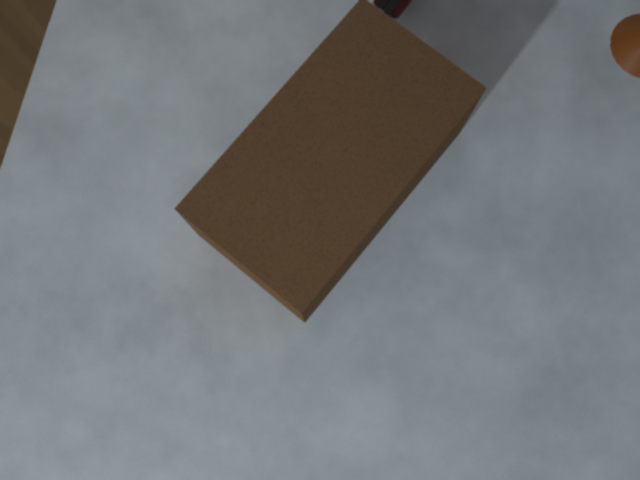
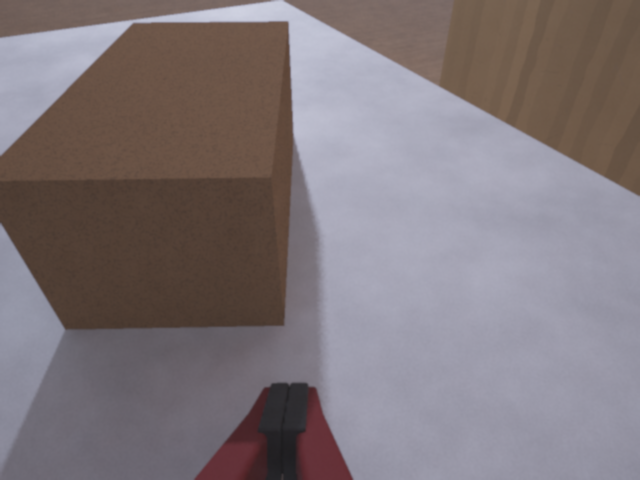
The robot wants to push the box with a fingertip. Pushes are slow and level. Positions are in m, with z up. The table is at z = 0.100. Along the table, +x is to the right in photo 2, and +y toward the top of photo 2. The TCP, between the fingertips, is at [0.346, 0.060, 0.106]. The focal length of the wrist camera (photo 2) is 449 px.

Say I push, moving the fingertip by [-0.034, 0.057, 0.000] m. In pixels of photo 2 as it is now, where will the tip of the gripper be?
[218, 279]

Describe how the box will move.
It slides along with almost no turn.

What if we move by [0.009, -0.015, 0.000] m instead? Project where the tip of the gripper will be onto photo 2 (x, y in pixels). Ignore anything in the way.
[315, 448]
